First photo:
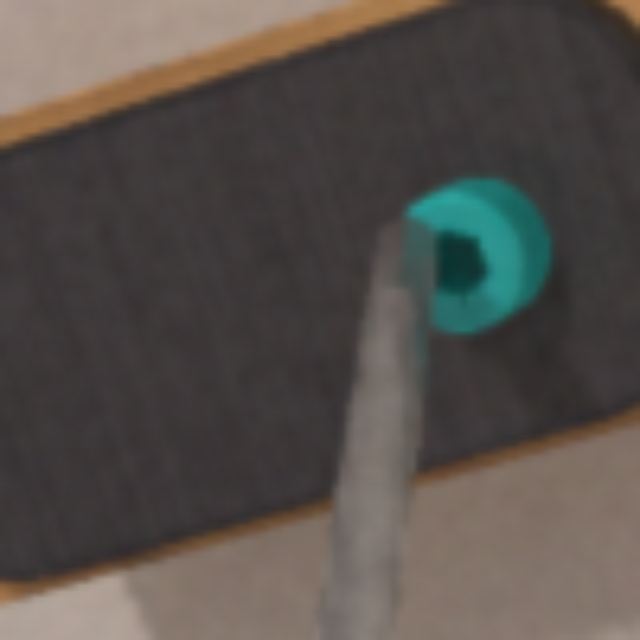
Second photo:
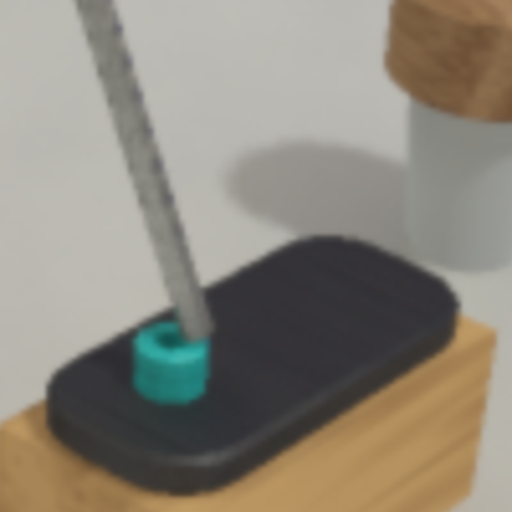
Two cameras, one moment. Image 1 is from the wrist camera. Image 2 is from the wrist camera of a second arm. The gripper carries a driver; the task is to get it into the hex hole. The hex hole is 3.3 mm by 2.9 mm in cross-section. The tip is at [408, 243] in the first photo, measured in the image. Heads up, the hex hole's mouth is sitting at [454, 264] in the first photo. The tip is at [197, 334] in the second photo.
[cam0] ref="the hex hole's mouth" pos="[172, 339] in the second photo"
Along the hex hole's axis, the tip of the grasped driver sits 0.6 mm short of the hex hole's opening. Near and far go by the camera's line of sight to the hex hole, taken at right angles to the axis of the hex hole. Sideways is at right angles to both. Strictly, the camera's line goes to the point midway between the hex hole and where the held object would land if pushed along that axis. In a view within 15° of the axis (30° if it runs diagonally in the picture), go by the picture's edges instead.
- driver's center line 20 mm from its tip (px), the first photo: [386, 402]
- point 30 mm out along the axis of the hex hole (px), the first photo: [223, 395]
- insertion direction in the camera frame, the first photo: [0.25, -0.34, 0.91]
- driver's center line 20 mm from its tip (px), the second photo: [137, 138]
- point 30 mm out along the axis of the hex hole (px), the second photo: [191, 27]
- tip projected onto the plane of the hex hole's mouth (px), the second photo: [197, 339]
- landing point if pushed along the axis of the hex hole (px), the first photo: [412, 241]
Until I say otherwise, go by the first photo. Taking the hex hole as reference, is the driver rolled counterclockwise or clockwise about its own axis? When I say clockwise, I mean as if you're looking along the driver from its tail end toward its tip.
clockwise
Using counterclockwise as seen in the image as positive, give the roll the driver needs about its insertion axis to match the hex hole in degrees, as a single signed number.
21
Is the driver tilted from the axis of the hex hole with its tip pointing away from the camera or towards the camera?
away
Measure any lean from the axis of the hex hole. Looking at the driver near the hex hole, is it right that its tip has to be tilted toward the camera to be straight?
Yes
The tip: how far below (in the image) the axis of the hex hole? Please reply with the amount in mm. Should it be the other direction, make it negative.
-1.9
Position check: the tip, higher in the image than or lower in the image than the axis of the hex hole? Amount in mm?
higher, 1.9 mm
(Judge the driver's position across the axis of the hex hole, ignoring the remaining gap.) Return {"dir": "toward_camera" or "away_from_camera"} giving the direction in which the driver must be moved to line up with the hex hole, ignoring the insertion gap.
{"dir": "toward_camera"}
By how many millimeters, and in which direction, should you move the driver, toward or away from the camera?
1.3 mm toward the camera
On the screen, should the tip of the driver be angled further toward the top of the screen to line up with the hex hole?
No
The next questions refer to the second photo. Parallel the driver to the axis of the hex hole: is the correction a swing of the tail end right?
yes
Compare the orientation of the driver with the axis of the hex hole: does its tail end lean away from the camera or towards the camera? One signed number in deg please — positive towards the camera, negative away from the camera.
0
